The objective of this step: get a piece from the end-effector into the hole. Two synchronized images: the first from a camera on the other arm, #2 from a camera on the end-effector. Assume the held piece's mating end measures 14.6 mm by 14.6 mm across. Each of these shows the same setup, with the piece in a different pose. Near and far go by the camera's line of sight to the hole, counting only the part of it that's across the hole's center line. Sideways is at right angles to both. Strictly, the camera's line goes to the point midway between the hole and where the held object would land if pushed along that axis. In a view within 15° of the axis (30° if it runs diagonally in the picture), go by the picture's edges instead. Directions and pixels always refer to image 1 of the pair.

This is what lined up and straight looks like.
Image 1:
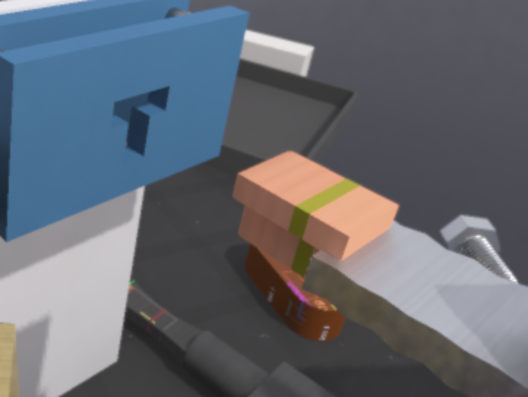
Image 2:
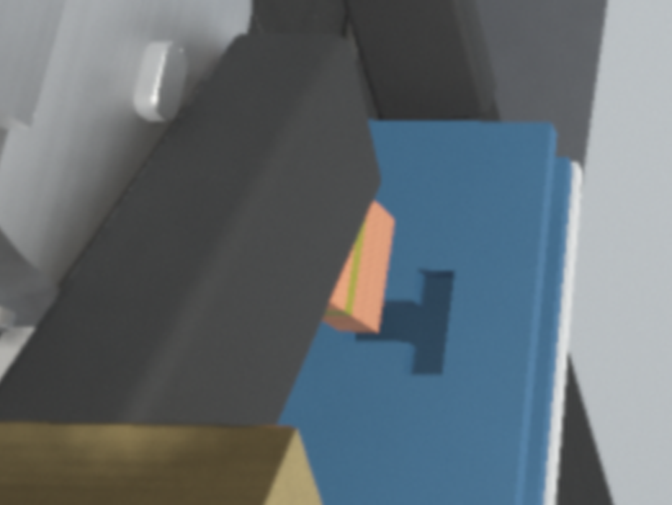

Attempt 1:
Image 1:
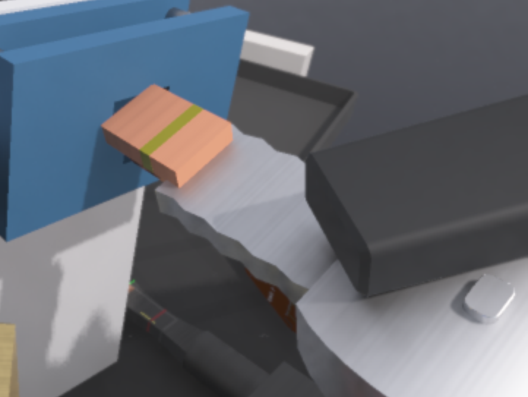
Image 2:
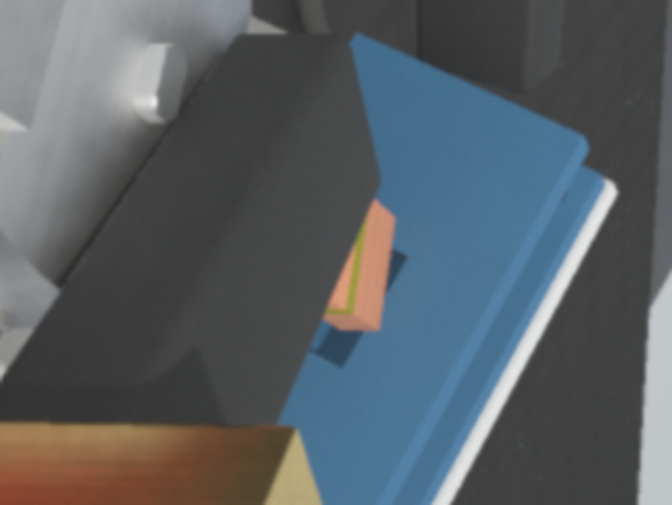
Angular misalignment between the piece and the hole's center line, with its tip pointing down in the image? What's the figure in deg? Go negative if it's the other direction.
0.0
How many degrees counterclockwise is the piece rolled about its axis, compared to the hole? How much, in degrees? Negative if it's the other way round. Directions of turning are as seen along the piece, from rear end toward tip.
24.2
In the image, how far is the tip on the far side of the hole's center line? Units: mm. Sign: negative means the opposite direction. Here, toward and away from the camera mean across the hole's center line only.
-1.5
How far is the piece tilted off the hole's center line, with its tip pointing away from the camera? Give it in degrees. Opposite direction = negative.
0.0
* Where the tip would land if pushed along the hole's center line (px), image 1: x=132, y=129

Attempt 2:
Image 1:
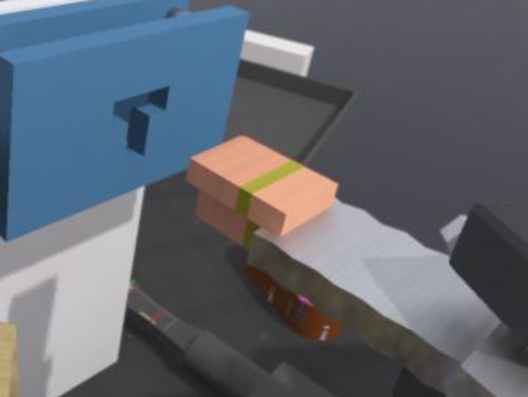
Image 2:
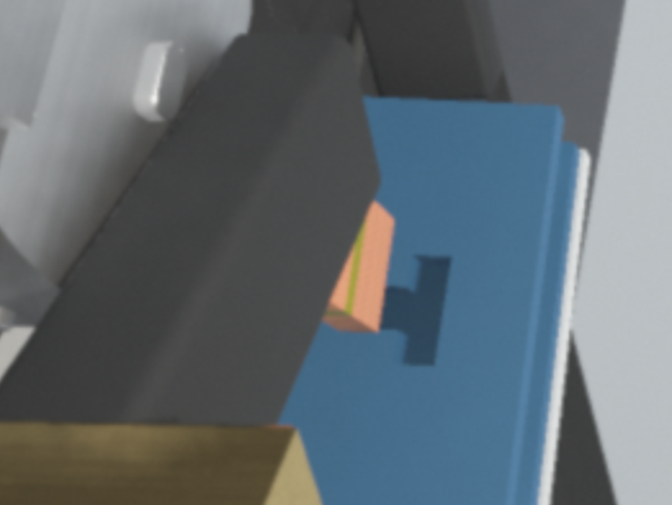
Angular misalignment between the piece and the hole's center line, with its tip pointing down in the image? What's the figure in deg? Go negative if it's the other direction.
0.0
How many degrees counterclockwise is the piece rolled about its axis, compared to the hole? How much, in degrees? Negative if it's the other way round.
2.0
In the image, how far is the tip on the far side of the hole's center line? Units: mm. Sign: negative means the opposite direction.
1.0
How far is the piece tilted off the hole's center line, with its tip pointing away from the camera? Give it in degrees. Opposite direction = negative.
0.0
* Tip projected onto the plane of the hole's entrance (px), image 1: x=137, y=135
